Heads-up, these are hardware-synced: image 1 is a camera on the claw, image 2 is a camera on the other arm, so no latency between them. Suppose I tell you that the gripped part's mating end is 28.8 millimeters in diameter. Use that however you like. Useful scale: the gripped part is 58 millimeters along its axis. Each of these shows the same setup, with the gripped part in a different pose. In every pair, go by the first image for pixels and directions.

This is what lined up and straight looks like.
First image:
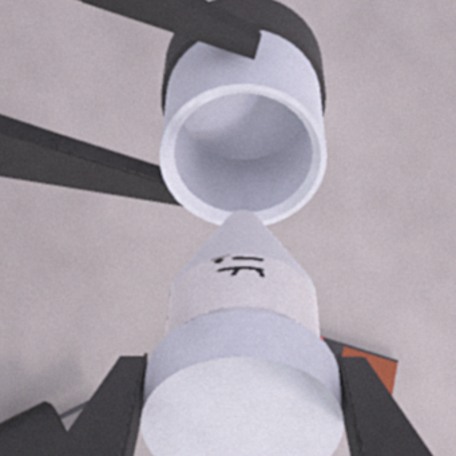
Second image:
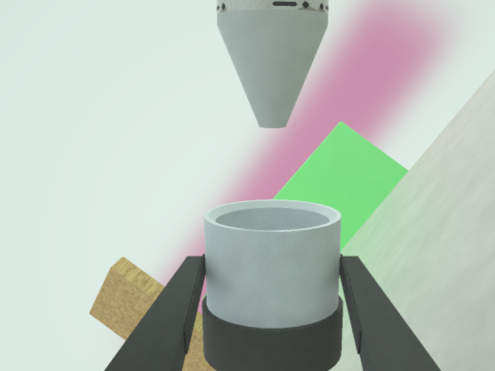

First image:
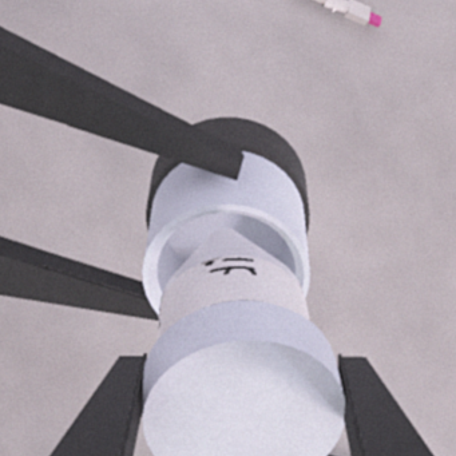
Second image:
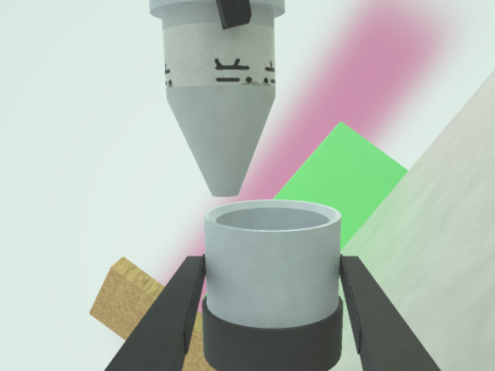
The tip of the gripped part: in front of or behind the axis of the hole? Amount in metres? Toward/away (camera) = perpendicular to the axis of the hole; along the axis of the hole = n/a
in front, 0.0136 m
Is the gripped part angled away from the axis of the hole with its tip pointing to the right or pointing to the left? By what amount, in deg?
left, 4°
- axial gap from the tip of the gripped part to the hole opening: 0.0062 m

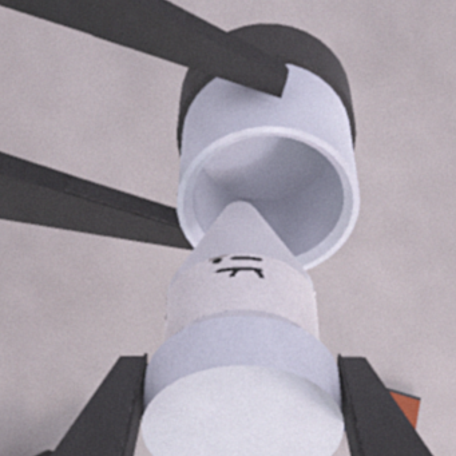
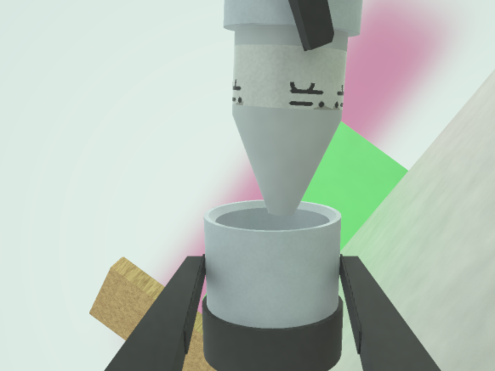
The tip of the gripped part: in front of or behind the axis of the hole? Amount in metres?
behind, 0.0007 m
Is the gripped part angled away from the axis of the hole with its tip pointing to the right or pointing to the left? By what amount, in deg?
left, 1°
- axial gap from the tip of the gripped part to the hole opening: 0.0016 m

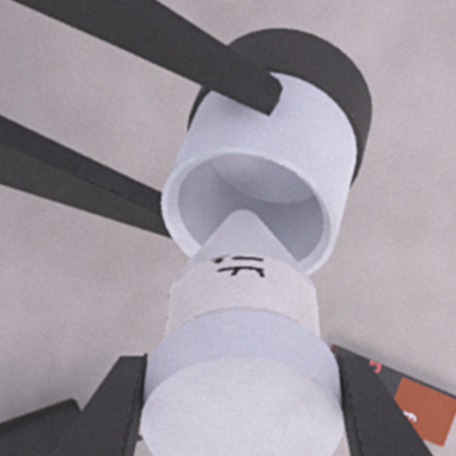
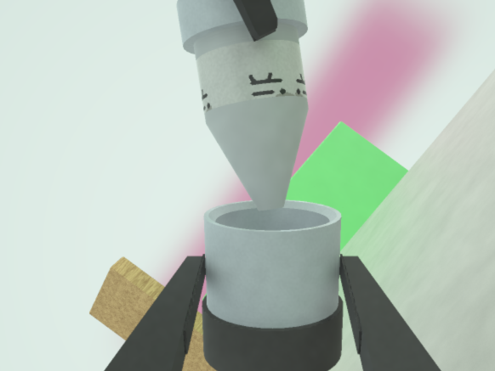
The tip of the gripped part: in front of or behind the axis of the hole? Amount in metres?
in front, 0.0004 m
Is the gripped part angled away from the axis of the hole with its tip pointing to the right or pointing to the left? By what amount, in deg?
left, 11°
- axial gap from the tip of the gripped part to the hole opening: 0.0016 m

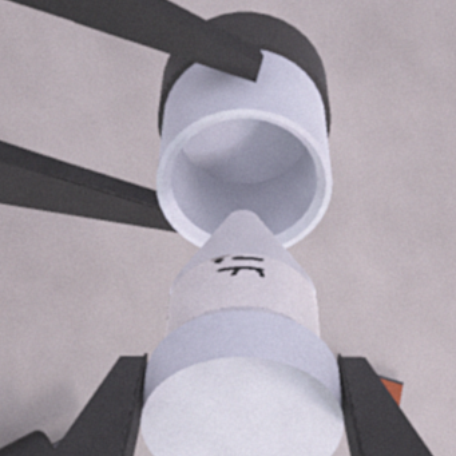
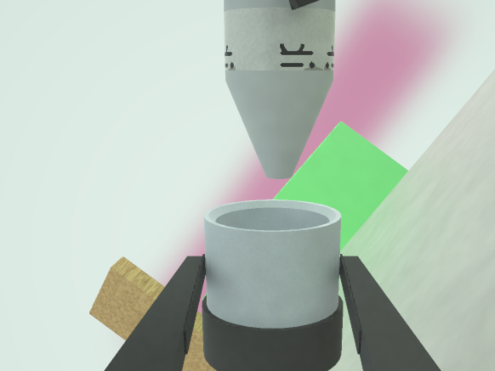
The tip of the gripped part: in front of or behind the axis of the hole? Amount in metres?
behind, 0.0018 m
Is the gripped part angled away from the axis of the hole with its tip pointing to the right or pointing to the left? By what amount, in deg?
0°
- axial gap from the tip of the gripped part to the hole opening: 0.0106 m
